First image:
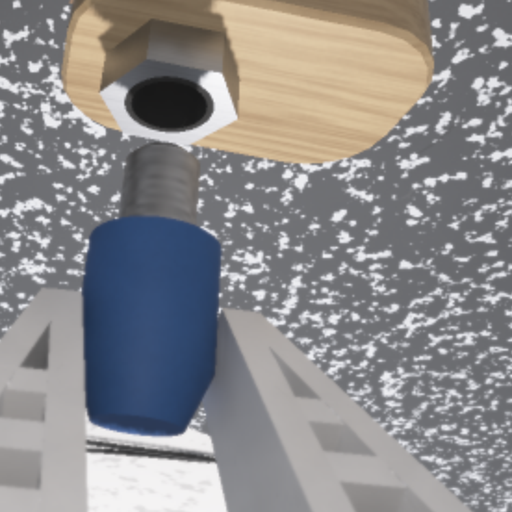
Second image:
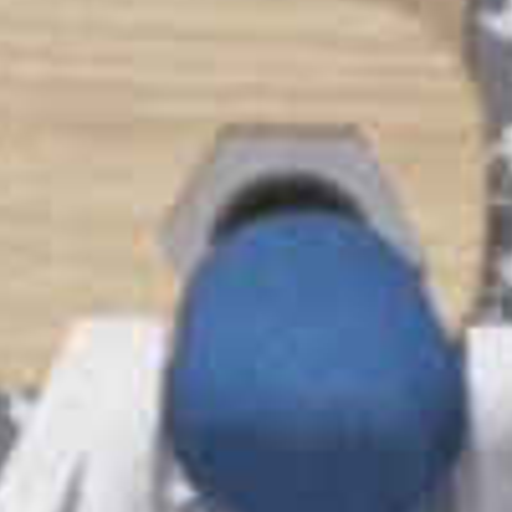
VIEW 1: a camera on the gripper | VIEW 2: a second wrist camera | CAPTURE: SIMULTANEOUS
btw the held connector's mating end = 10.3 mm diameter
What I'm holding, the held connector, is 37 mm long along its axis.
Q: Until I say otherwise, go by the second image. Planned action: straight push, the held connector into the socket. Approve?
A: Yes. It's lined up and straight, so push it straight in.
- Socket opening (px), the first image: (168, 105)
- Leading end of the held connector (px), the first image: (163, 156)
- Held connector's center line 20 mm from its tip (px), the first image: (150, 290)
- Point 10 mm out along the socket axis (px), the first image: (162, 164)
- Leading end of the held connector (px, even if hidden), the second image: (296, 281)
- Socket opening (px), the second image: (291, 250)
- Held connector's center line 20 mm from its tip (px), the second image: (309, 365)
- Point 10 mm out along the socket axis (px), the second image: (297, 285)
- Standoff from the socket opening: 8.7 mm
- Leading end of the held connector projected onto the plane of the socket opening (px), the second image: (291, 251)
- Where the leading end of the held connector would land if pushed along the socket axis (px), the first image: (168, 105)
